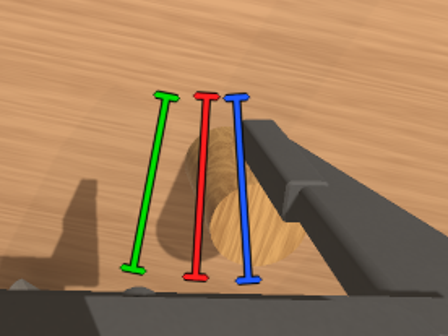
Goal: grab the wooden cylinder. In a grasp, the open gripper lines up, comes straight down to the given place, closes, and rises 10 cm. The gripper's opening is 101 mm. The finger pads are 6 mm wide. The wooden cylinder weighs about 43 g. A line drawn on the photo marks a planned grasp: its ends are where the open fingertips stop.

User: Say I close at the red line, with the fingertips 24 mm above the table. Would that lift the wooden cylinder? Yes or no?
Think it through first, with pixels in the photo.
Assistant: Open fingertips: [206, 96] and [195, 277]
Way in: clear.
The fingers overlap it by 27 mm from their tips.
They meet a corner or a slope.
That's too steep for friction to hold.
Answer: No
